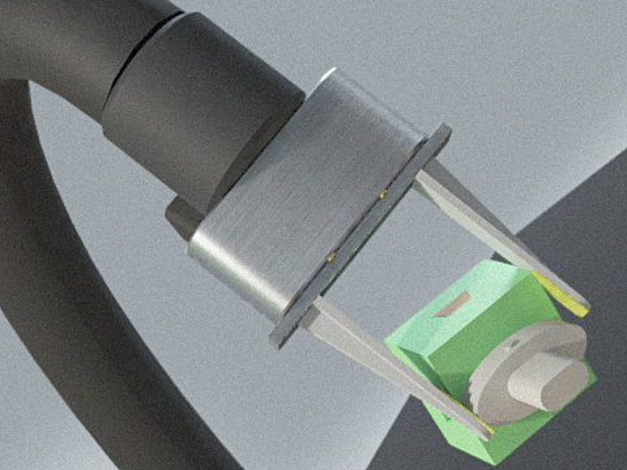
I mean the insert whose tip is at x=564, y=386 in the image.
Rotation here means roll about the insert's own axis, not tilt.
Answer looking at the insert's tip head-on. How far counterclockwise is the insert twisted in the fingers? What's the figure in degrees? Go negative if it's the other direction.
-14
